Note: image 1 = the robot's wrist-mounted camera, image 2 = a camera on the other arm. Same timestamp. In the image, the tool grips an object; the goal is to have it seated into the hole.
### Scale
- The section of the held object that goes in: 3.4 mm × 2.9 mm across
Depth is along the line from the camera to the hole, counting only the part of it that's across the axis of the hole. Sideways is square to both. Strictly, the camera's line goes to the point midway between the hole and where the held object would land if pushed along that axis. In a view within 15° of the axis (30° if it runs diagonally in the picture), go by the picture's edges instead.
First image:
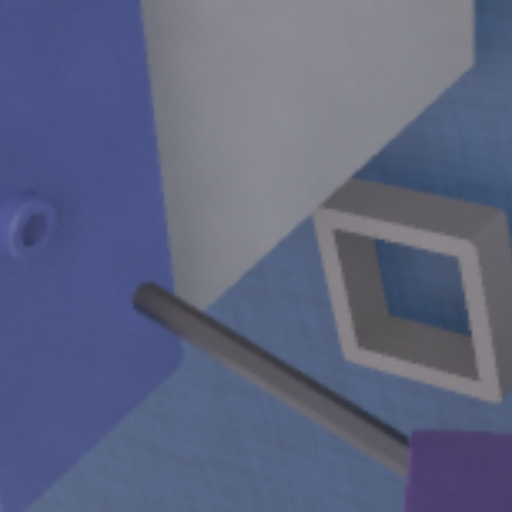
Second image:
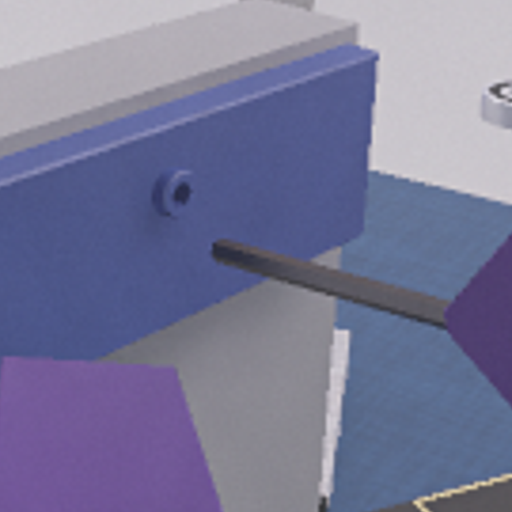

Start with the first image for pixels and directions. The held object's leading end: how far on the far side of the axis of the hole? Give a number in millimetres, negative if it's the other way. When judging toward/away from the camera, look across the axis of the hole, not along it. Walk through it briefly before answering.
The first image: tip at [142, 294], hole at [34, 229]
The second image: tip at [217, 249], hole at [181, 195]
Let g be the gap along the axis, d the offset away from the first image's camera, and s the offset downward in the first image
s ≈ 1.6 mm
In the first image it looks 12.9 mm out along the axis: 0.79 g + 0.61 d = 12.9
In the second image it looks 4.9 mm across the axis (down is positive): 0.94 d - 0.33 s = 4.9
Solving: g = 11.9 mm, d = 5.8 mm
Answer: 5.8

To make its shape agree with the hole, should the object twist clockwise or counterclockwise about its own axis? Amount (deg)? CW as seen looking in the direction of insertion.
Hard to tell from this view: somewhere between 39° clockwise and 0°. I'd look again from closer, or from another side.

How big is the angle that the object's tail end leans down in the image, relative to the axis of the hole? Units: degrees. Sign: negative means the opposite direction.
6

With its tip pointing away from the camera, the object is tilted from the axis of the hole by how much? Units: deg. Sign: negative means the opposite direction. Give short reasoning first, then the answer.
Tip at [142, 294]
30 mm back along its center line: [356, 426]
If it were straight, that would be at [380, 402]
The difference has a component of 9.6 px toward the camera
At about 4.24 px/mm, that's 9.6 / 4.24 = 2.3 mm
Its tail end leans asin(2.3 / 30) = 4° that way, so its tip points away from the camera
Answer: 4
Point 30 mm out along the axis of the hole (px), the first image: [262, 331]
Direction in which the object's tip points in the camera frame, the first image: [-0.79, -0.33, 0.52]
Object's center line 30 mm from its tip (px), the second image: [408, 304]
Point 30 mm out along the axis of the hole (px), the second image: [355, 266]
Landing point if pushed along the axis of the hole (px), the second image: [154, 222]
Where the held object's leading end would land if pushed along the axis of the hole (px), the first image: [58, 256]

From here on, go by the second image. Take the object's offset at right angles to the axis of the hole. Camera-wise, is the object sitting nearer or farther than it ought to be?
nearer

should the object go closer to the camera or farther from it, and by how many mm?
farther from the camera, 3.3 mm
